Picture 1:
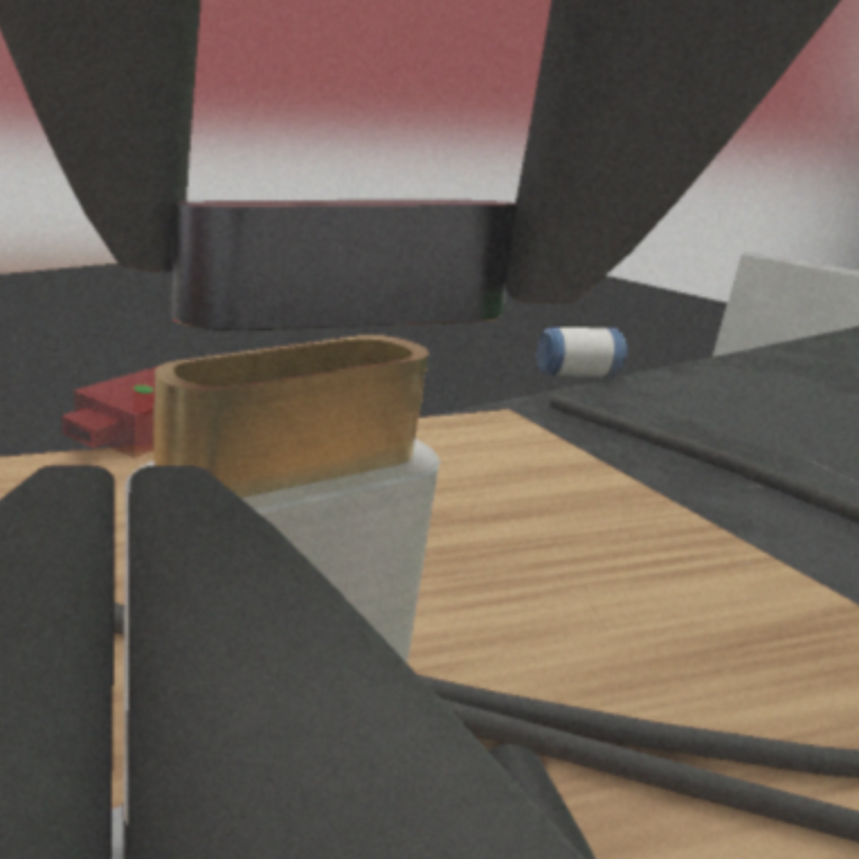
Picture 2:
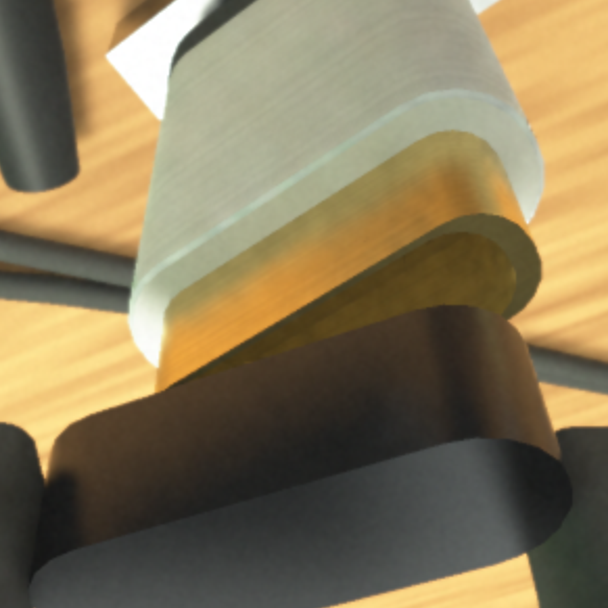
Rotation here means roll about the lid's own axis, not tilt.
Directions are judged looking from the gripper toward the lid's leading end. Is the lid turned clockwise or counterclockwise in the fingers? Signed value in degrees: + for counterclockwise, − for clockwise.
22
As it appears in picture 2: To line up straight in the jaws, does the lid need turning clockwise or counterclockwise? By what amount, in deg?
clockwise, 22°
